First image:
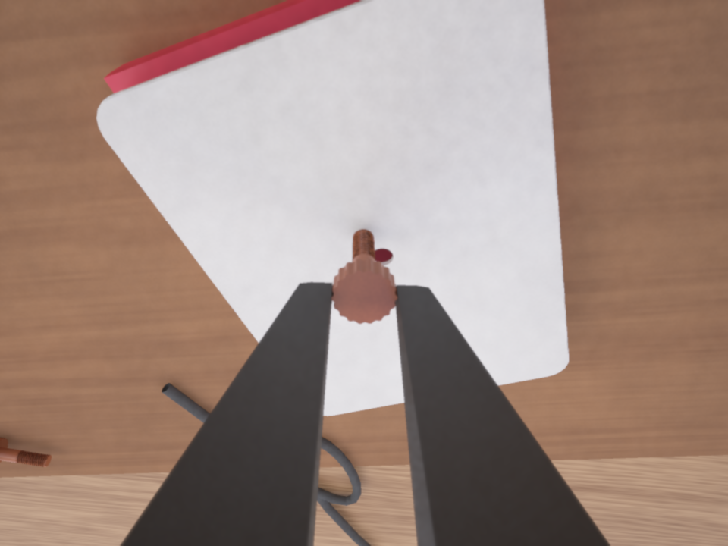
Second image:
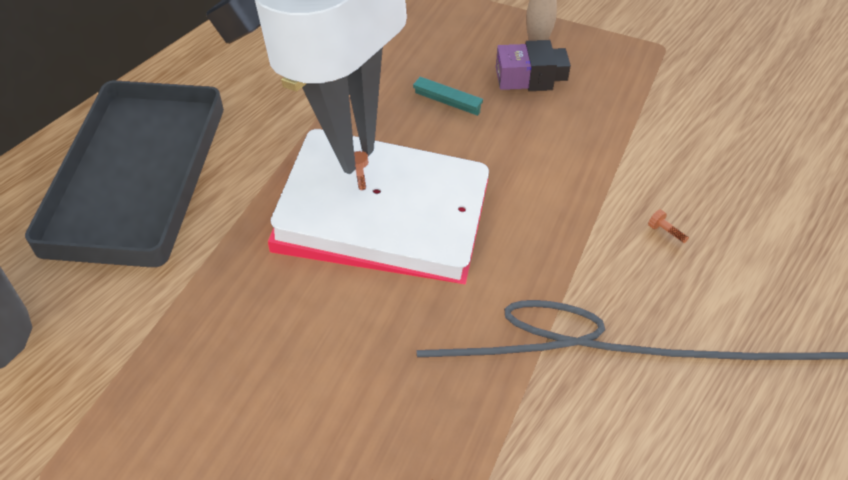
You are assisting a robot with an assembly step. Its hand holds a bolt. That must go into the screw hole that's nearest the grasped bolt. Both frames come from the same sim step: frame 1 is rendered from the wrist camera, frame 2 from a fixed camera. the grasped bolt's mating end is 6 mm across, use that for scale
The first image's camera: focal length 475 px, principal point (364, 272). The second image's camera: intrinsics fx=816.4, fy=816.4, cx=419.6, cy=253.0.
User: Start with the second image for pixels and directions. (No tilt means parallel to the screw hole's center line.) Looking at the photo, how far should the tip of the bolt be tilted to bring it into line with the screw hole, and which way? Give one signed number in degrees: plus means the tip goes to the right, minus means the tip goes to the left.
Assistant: -9°
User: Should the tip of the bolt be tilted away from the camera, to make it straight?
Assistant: Yes
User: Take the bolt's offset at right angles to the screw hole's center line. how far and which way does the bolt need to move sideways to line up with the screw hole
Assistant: 10 mm right
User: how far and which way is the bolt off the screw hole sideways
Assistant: 10 mm left
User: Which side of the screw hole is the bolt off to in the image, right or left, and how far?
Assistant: Left, 10 mm
